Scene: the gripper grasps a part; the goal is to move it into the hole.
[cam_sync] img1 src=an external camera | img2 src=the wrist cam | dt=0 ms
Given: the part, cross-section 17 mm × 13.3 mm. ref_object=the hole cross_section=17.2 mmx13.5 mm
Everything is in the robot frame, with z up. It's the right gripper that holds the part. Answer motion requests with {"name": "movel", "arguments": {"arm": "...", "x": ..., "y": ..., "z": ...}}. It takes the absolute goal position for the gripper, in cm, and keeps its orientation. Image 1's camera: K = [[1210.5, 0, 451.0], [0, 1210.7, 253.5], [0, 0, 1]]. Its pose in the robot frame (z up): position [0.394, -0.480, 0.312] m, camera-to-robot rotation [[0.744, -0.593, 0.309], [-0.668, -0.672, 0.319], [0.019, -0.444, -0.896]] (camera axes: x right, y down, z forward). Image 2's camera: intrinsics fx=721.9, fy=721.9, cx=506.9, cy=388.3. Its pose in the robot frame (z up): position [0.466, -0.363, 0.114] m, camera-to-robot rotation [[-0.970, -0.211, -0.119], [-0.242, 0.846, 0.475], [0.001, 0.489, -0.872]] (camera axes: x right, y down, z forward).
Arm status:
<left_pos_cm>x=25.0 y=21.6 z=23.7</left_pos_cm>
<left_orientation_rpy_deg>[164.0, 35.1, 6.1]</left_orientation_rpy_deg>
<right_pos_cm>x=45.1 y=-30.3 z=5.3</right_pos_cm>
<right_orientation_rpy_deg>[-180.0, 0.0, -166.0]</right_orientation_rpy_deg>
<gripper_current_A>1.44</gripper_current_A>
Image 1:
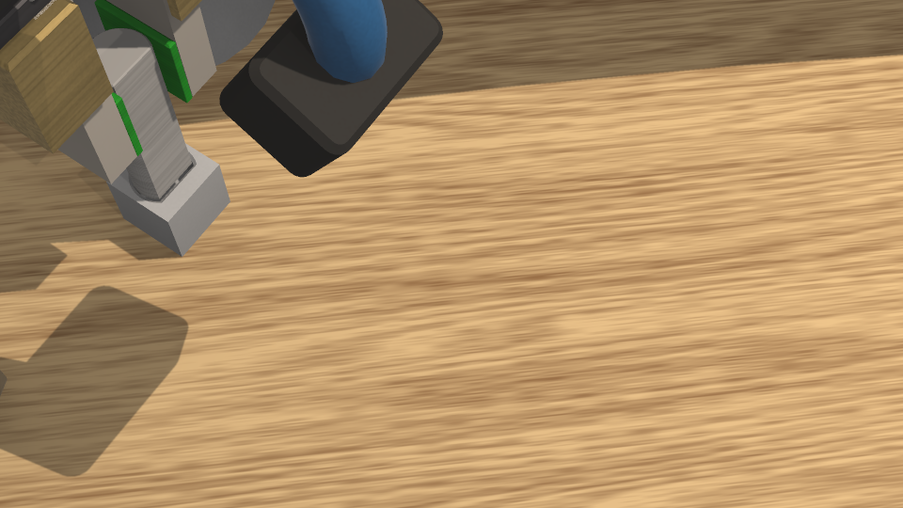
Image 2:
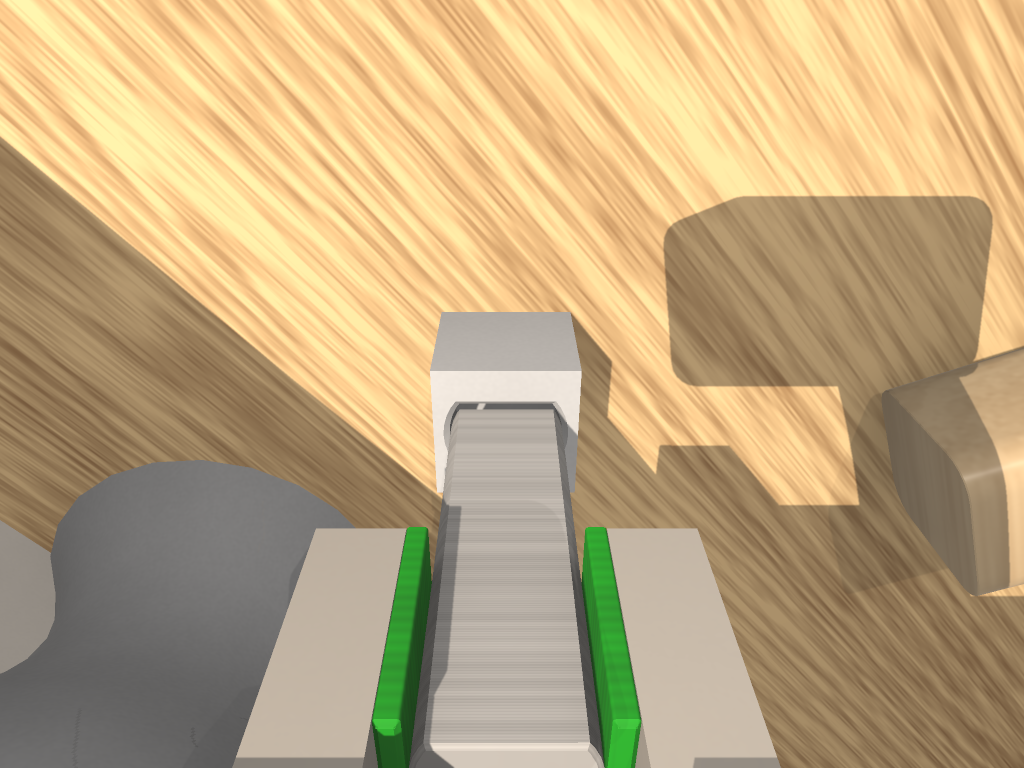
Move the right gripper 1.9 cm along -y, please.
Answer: {"name": "movel", "arguments": {"arm": "right", "x": 45.1, "y": -32.2, "z": 5.3}}

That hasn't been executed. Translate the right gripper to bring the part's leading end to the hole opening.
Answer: {"name": "movel", "arguments": {"arm": "right", "x": 45.1, "y": -30.3, "z": 5.3}}
